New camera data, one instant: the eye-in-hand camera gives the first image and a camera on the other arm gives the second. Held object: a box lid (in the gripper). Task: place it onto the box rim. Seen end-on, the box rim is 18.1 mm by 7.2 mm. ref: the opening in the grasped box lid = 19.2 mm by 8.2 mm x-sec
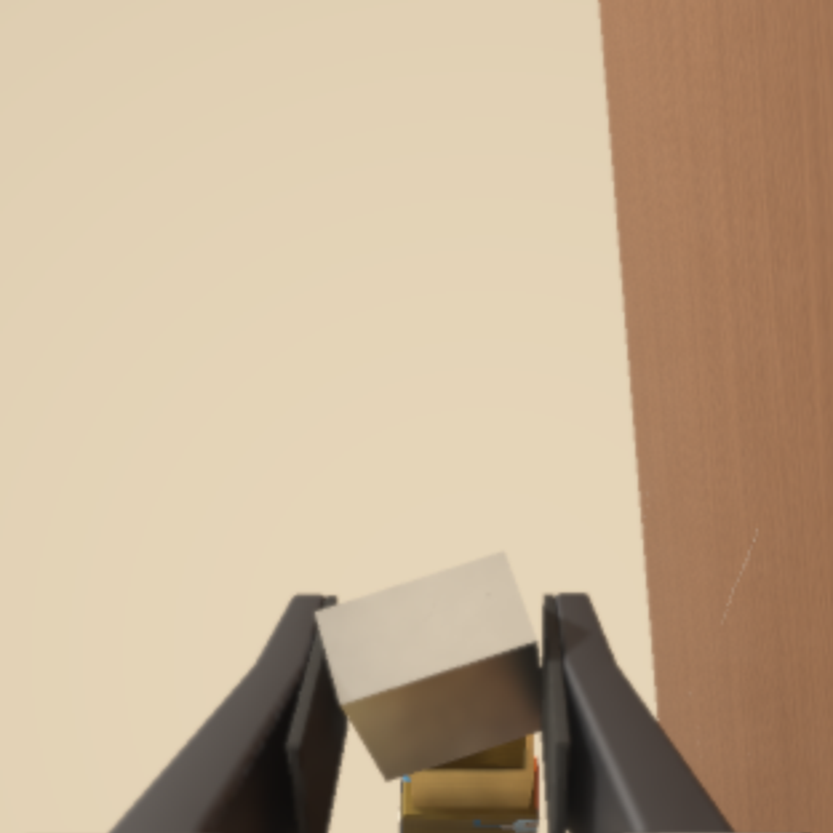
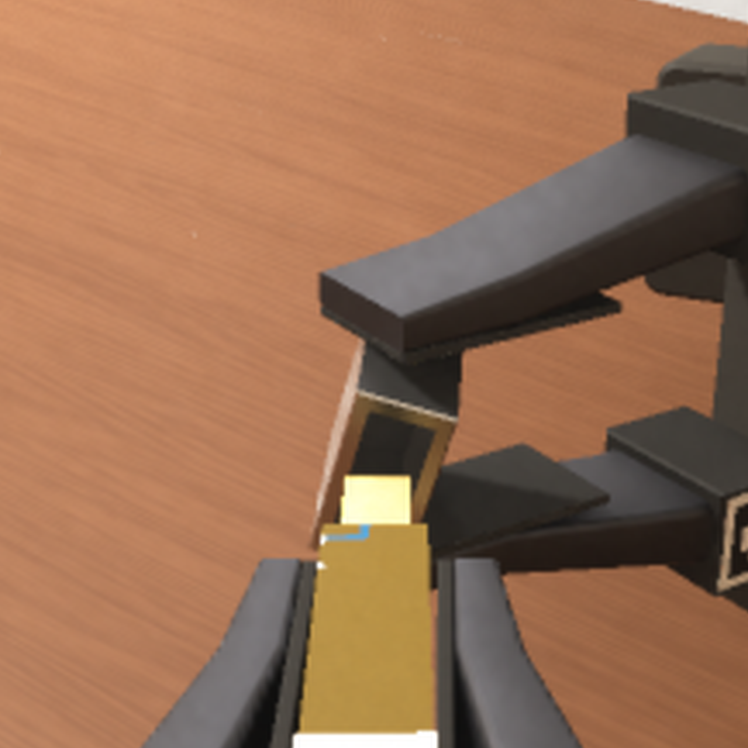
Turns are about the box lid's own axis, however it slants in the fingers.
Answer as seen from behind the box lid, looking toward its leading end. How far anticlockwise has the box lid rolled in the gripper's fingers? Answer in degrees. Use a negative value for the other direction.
+17

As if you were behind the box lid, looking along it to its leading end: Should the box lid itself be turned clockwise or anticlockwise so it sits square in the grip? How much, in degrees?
17° clockwise

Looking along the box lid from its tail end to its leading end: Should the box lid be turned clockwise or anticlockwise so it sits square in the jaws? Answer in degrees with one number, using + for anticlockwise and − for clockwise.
-17

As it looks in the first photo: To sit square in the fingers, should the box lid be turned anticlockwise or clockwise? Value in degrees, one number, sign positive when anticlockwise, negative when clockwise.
-17
